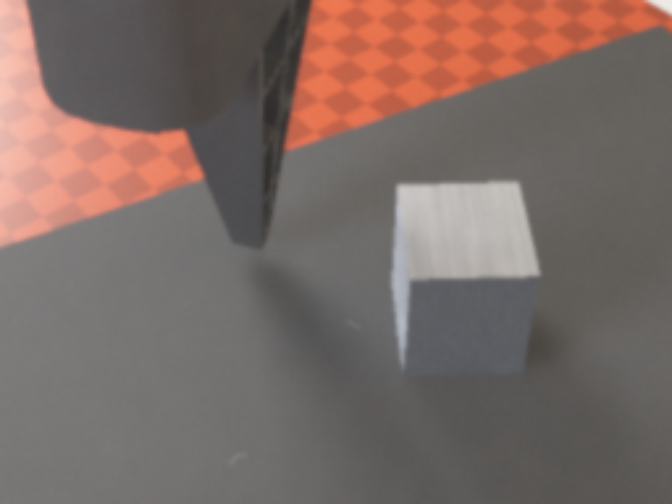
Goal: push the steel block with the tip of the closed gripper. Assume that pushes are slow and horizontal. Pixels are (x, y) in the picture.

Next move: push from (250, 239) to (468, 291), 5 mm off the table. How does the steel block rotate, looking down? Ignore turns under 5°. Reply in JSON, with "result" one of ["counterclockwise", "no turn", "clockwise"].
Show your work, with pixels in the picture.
In the picture, it goes mostly right.
The center of mass is at (460, 279). Projected to the push's height, it's at (456, 314).
The push's line passes above the center of mass.
Pushing right, above the center of mass, turns it clockwise.
Answer: {"result": "clockwise"}
